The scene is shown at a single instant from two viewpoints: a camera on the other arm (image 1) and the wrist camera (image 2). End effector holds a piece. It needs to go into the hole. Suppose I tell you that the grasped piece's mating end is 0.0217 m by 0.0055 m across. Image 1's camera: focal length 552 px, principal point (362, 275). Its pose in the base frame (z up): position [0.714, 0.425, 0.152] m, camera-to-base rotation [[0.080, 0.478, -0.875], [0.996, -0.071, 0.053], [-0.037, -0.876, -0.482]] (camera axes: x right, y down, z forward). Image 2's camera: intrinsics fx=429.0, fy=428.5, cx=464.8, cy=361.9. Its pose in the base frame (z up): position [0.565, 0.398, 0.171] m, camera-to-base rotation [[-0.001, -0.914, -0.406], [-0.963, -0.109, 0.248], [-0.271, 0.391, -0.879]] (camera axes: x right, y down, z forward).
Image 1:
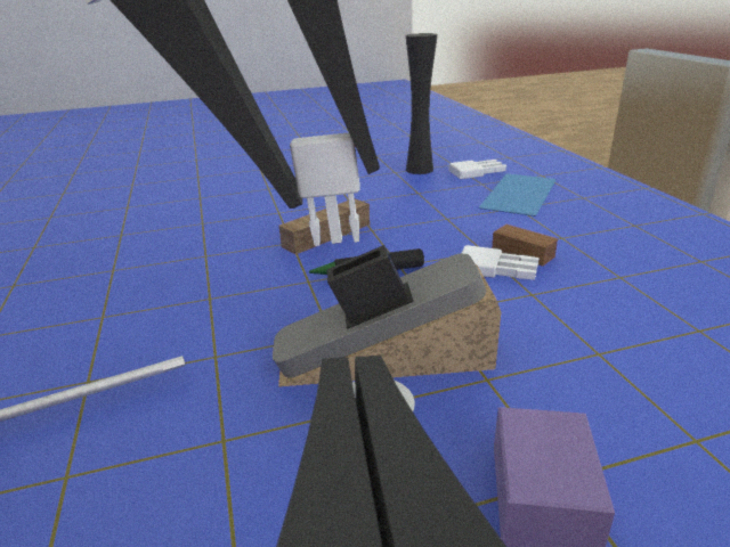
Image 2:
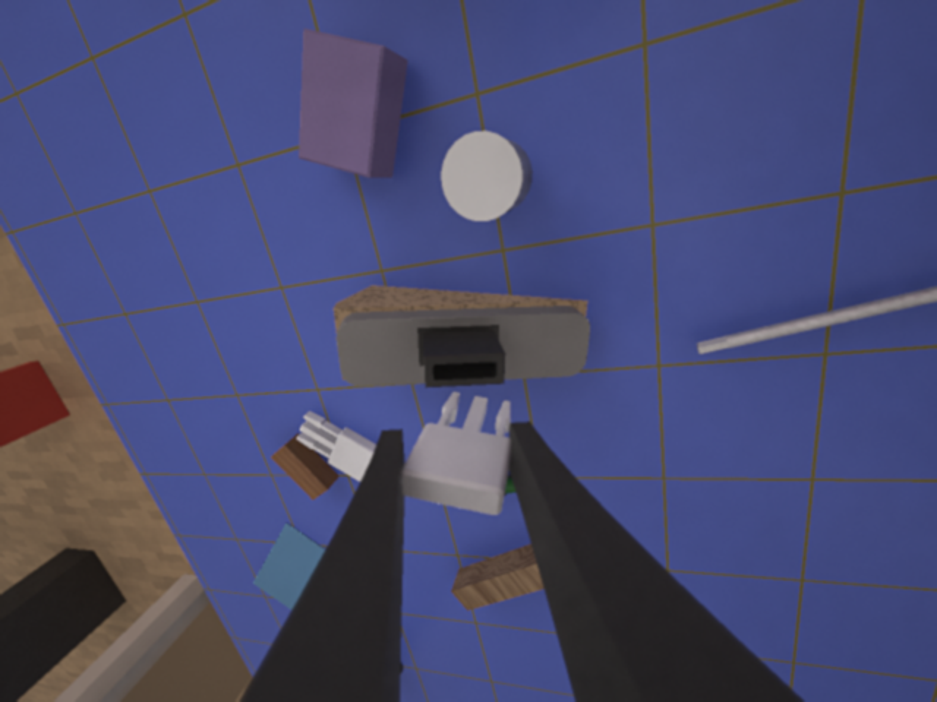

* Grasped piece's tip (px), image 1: (337, 241)
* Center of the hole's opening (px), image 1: (356, 262)
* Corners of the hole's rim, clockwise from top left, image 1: (332, 269), (379, 249), (380, 255), (333, 276)
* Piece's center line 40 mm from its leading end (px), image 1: (323, 153)
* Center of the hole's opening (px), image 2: (465, 371)
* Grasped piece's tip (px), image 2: (480, 403)
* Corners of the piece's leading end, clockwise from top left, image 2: (453, 391), (510, 401), (508, 415), (452, 405)
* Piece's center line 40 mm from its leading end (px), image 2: (455, 478)
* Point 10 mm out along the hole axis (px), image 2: (468, 384)
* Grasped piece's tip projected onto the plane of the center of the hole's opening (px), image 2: (477, 390)
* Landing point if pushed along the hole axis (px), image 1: (346, 258)
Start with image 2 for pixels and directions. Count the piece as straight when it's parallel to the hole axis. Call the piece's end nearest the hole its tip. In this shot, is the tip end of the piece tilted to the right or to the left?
It's tilted to the right.
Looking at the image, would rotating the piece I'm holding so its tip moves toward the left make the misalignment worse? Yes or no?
No
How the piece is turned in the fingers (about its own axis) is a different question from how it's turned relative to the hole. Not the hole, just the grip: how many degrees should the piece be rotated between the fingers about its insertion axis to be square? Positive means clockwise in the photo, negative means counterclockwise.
-5°
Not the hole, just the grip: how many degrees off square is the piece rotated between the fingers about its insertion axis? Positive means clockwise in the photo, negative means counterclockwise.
5°
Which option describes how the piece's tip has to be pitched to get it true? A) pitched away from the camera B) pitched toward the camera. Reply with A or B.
B
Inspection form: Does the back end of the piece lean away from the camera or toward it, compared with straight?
The back end leans 5° toward the camera.
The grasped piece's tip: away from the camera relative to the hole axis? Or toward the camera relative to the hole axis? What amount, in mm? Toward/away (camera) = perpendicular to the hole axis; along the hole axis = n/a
Away, 9 mm
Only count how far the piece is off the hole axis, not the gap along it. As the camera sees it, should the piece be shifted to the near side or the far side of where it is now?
the near side
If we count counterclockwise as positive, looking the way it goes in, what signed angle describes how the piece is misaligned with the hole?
-5°
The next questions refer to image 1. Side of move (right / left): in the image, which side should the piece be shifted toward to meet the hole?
Right
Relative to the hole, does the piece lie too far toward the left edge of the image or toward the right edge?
It lies too far toward the left edge.
